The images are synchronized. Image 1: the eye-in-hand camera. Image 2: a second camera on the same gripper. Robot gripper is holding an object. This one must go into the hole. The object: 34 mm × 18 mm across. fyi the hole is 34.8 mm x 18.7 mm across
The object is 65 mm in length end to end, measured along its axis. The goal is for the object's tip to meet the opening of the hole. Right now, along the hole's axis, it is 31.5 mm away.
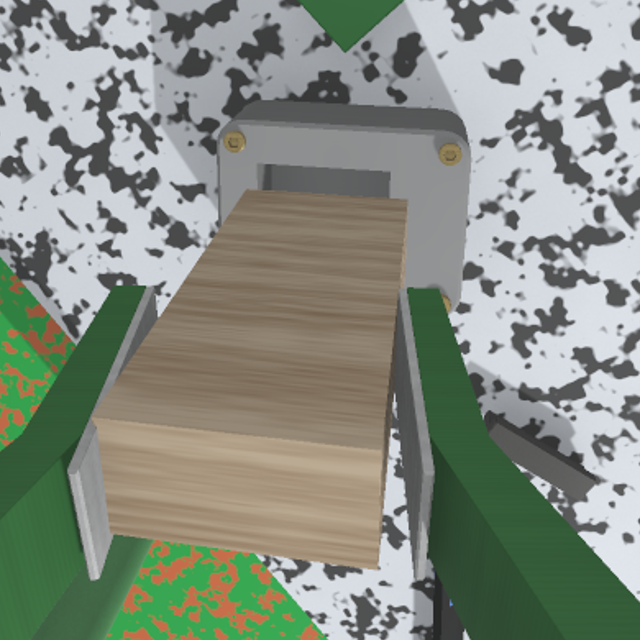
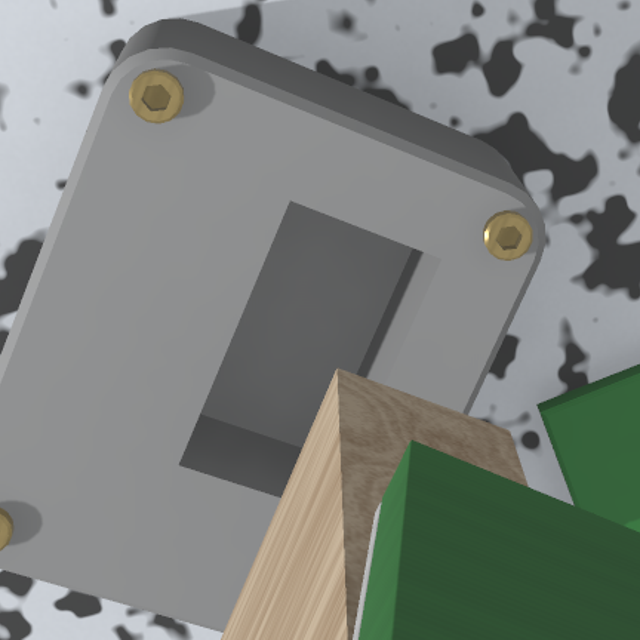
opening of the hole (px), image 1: (322, 201)
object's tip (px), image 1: (326, 232)
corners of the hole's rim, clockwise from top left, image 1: (257, 163), (390, 171), (387, 239), (257, 229)
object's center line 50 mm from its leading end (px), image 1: (267, 401)
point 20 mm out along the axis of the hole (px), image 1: (309, 233)
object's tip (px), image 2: (357, 550)
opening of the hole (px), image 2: (309, 362)
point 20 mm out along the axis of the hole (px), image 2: (316, 434)
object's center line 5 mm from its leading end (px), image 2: (358, 574)
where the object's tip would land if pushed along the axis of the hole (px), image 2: (339, 419)
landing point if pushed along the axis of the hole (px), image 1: (343, 180)
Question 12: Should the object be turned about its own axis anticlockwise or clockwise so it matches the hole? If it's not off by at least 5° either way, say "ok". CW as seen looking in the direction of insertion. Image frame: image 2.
ok
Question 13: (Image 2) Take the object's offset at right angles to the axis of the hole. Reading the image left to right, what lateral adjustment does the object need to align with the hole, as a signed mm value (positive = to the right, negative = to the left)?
-3 mm
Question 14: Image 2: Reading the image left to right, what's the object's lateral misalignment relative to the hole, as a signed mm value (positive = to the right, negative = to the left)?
+3 mm
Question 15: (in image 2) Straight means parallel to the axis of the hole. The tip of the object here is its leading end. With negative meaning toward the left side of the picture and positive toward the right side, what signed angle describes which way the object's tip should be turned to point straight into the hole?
-2°
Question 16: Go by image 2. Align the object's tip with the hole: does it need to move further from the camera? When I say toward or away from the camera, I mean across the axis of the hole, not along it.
no
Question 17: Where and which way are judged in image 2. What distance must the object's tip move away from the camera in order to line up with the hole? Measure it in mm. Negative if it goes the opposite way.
-8
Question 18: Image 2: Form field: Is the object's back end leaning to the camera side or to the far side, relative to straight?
The back end leans 2° to the camera side.
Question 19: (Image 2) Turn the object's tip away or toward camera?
toward
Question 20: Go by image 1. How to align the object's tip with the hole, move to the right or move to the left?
left
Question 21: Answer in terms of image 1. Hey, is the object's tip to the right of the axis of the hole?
yes
